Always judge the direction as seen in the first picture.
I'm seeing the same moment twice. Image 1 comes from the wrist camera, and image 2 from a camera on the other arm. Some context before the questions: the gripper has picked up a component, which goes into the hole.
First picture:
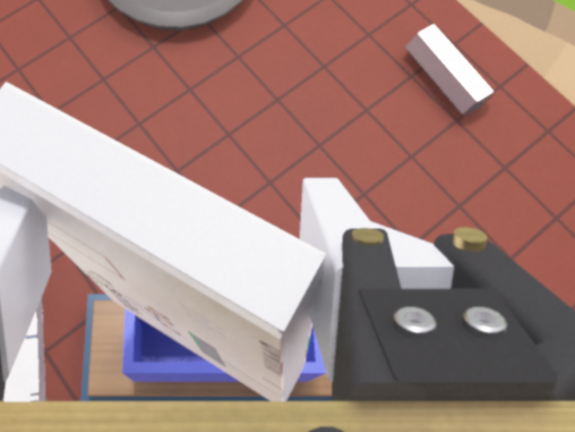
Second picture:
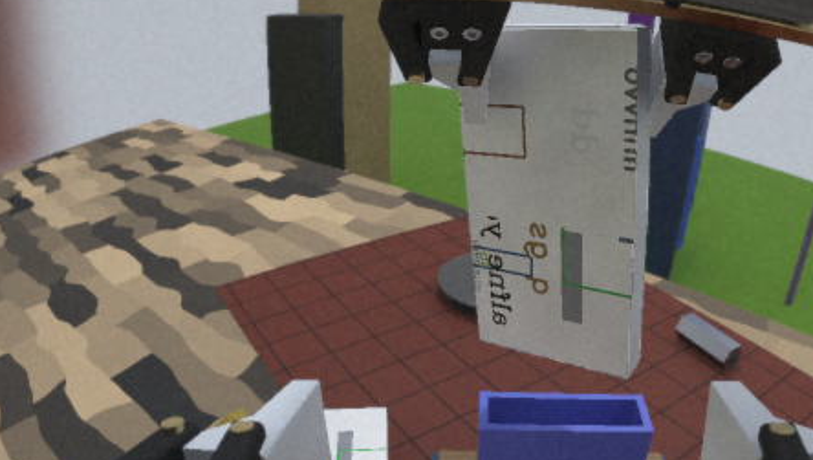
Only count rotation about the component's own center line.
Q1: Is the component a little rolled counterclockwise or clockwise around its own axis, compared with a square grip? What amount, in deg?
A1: clockwise, 32°
